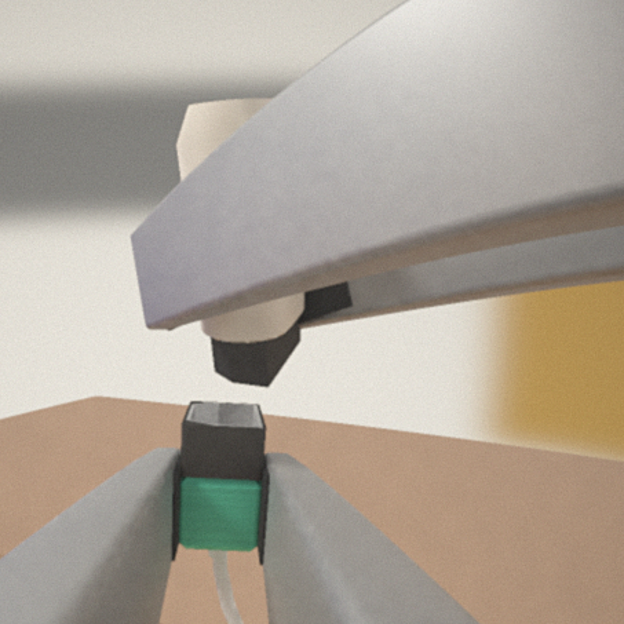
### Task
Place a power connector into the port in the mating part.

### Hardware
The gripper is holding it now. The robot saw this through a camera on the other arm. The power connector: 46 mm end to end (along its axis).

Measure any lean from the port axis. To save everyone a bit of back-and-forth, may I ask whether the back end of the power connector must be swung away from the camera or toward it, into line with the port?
Away

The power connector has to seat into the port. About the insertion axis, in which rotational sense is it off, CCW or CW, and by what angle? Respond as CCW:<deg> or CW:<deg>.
CW:24

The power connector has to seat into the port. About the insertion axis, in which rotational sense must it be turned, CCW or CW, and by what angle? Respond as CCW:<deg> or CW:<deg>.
CCW:24

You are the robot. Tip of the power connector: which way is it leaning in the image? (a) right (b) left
a

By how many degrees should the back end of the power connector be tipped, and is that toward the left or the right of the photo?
7°, toward the right.

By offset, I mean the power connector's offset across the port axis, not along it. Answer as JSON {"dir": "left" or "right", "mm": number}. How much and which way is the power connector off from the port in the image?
{"dir": "right", "mm": 5.6}
